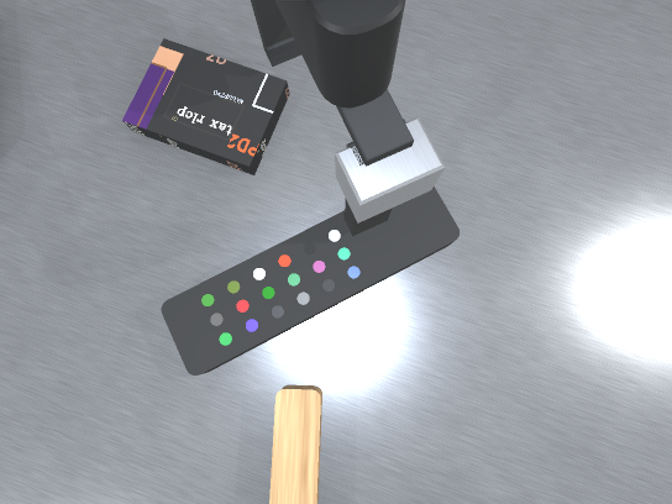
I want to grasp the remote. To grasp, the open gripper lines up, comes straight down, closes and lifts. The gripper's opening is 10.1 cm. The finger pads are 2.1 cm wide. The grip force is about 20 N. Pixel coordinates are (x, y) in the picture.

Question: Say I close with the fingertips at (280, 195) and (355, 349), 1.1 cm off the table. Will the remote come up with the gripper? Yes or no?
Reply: Yes
